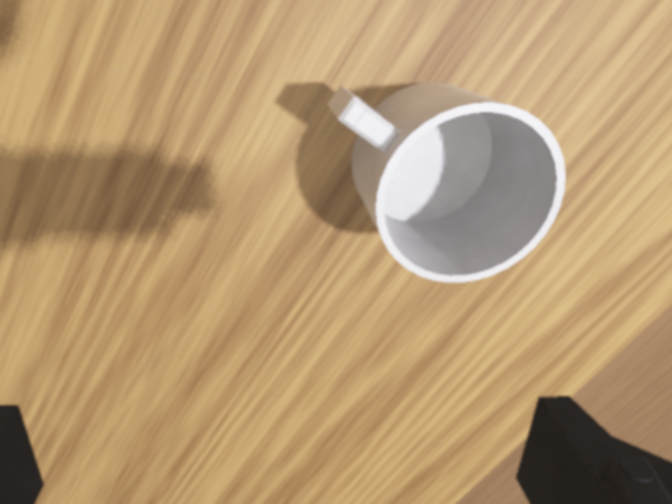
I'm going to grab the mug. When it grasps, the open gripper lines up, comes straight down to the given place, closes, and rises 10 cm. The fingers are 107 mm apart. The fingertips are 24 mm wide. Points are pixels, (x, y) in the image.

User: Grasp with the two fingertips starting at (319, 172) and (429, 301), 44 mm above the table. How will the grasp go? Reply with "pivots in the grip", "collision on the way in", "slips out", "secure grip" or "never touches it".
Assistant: slips out
